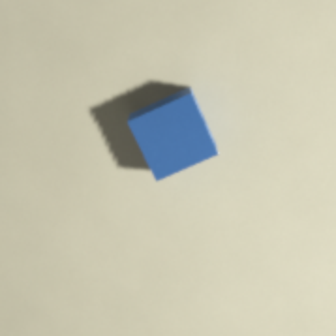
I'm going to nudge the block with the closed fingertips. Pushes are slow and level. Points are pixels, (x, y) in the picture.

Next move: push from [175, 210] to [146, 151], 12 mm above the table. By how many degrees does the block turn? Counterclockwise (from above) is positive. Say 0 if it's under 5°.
-36
